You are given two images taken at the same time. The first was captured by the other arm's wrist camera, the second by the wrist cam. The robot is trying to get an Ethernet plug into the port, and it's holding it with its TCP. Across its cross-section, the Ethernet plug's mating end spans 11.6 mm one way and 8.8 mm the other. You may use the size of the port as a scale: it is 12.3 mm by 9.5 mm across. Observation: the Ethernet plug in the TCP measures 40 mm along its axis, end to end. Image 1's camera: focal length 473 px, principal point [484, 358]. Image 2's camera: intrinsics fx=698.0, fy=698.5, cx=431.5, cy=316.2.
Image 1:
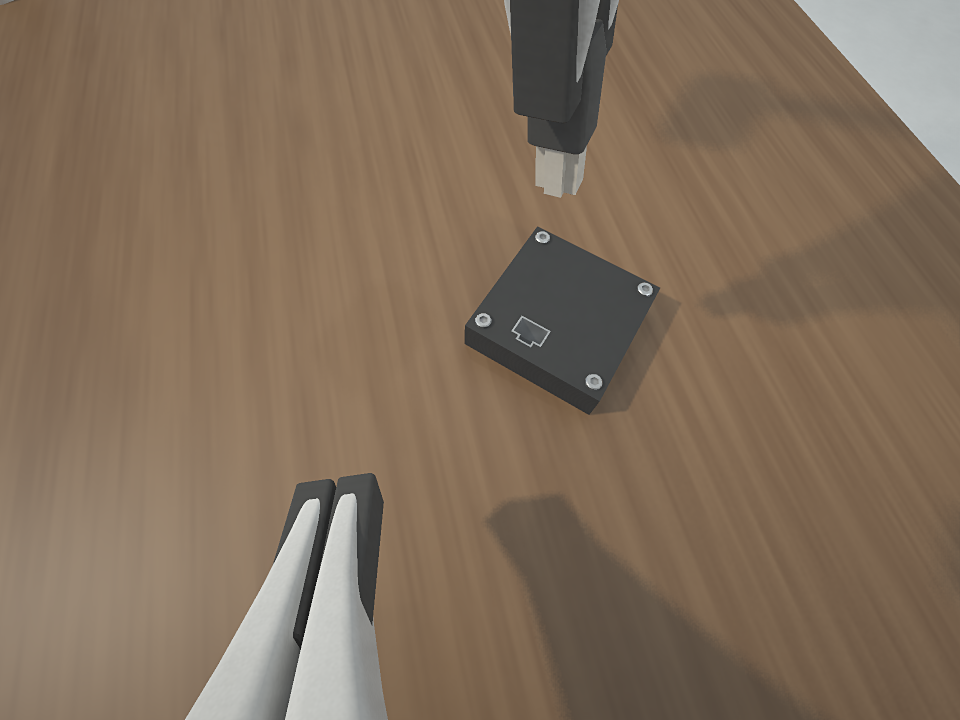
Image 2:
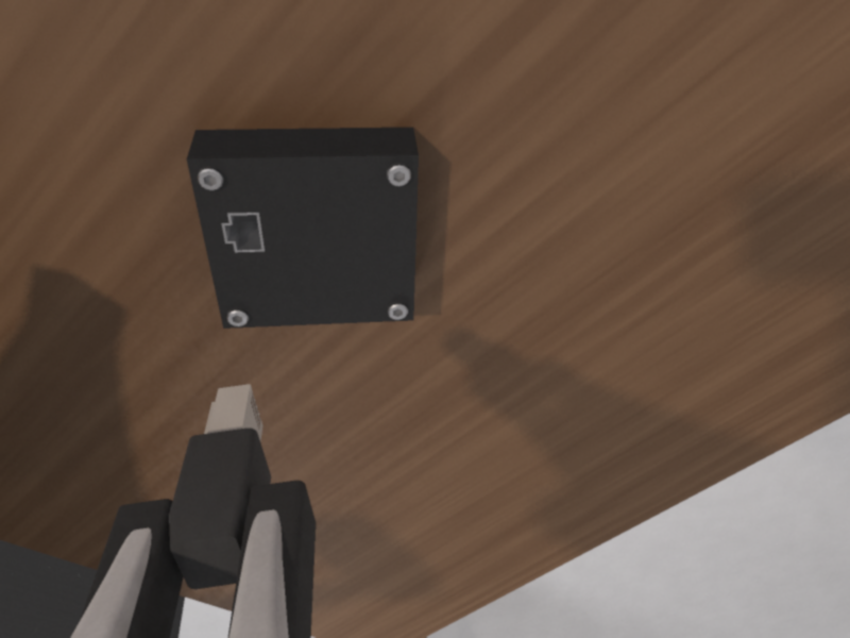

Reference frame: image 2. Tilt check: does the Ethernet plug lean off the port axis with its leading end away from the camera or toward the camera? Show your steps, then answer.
Leading end at [241, 406]
30 mm back along its center line: [220, 518]
If it were straight, that would be at [225, 533]
The difference has a component of 13.7 px toward the camera
At about 3.11 px/mm, that's 13.7 / 3.11 = 4.4 mm
Its back end leans asin(4.4 / 30) = 8° that way, so its leading end points away from the camera
Answer: away

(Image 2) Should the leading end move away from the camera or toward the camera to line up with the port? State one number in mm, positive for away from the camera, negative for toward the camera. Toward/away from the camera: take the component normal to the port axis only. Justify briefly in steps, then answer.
Image 2: leading end at [241, 406], port at [246, 232]
Image 1: leading end at [559, 183], port at [531, 331]
Let g be the gap along the axis, d the offset away from image 2's camera, and s the offset to the right in image 2
s ≈ 4.6 mm
In image 2 it looks 36.3 mm out along the axis: 0.58 g + 0.81 d - 0.01 s = 36.3
In image 1 it looks 42.0 mm out along the axis: 0.5 g - 0.42 d + 0.76 s = 42.0
Solving: g = 71.6 mm, d = -6.4 mm
Answer: 6.4

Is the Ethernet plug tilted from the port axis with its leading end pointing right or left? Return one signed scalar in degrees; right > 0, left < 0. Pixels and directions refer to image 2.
2

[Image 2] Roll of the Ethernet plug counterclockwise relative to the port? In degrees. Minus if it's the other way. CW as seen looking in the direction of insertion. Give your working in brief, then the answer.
Across its leading end, its midline runs from [220, 409] to [262, 403]
Matched to the port, that would run from [220, 407] to [262, 405]
So it's rolled about 7° counterclockwise
Answer: 7
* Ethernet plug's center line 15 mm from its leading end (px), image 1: [562, 135]
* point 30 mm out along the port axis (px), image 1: [542, 290]
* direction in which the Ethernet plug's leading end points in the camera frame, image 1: [0.09, 0.49, 0.87]
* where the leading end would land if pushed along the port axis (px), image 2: [265, 216]
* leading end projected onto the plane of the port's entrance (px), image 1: [526, 314]

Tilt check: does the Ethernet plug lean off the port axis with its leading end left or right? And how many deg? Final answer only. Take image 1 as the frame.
right, 9°

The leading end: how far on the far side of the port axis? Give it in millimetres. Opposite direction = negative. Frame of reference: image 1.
7.3
